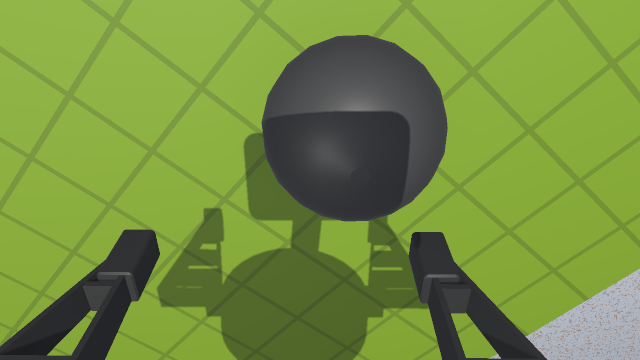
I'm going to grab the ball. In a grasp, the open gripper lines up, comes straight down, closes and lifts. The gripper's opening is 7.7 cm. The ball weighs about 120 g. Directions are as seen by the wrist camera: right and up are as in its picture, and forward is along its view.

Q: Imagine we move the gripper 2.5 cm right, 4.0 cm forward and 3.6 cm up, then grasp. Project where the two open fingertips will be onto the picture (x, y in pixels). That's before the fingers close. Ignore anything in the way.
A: (257, 137) and (451, 138)

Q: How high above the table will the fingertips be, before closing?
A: 4.2 cm

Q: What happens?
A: It's held firmly, and lifts cleanly.

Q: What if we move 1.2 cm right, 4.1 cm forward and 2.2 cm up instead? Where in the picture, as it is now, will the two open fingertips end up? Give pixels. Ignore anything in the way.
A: (225, 171) and (419, 173)

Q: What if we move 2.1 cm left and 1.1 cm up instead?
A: (88, 206) and (340, 208)

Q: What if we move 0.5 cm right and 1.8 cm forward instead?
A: (191, 235) and (412, 237)
